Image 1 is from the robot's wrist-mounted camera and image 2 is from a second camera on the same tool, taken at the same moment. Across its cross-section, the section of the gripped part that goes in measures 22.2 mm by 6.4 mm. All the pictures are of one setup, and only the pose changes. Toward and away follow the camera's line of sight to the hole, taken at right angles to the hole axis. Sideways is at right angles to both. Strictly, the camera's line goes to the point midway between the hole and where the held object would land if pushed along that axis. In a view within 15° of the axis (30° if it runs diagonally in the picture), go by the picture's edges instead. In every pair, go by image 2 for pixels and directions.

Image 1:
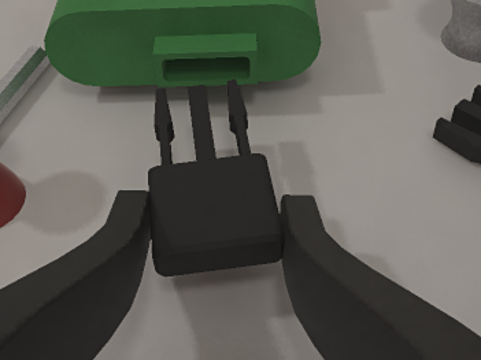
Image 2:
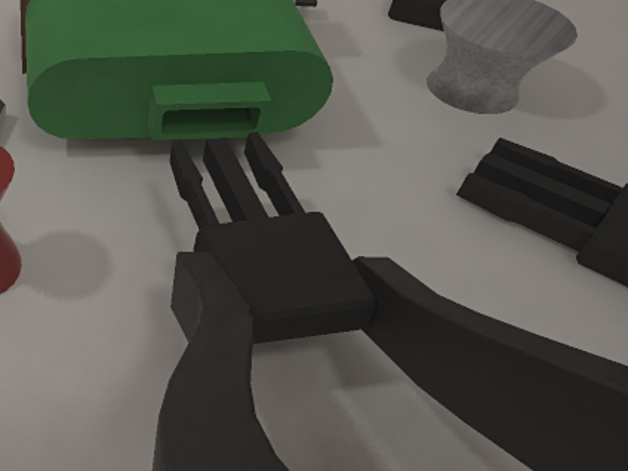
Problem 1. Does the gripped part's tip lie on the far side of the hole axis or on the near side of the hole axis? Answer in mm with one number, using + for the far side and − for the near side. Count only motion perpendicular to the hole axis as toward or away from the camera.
-2.2

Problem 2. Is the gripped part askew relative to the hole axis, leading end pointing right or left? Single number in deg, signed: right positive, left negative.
-7

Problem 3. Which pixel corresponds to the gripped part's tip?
[213, 147]

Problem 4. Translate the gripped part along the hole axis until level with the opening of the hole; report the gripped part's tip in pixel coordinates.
[203, 116]

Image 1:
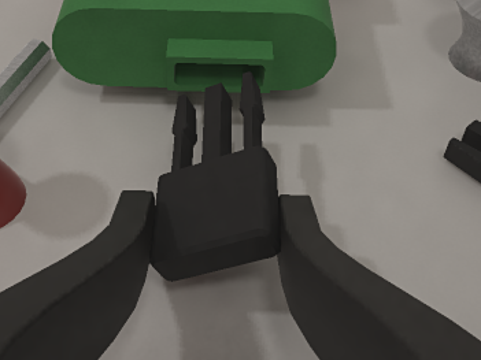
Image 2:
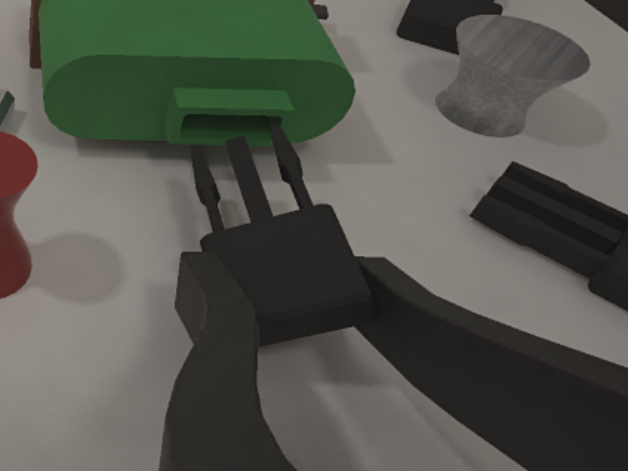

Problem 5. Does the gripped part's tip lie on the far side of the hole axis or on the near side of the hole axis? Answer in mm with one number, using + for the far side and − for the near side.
0.0

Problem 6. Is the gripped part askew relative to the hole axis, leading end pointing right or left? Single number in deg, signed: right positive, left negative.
0

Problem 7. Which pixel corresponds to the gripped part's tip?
[236, 146]

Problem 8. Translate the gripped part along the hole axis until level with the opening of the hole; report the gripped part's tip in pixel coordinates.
[230, 127]

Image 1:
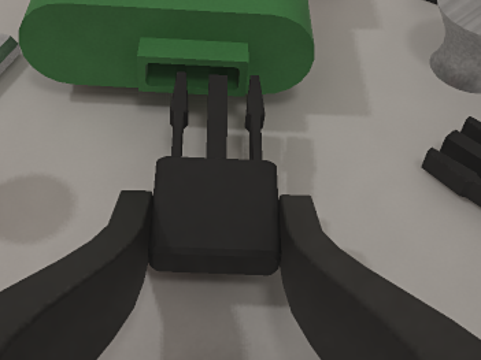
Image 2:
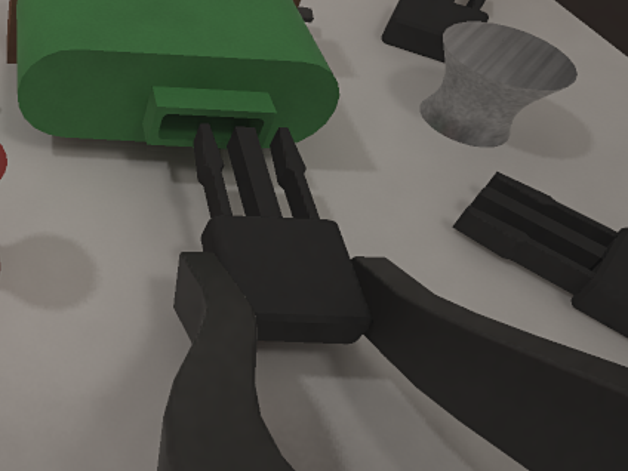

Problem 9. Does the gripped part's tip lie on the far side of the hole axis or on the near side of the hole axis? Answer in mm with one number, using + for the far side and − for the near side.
2.9

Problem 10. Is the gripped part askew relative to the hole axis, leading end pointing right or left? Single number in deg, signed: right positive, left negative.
2

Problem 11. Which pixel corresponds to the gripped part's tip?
[240, 135]

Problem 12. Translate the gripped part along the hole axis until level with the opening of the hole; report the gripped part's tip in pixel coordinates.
[238, 129]
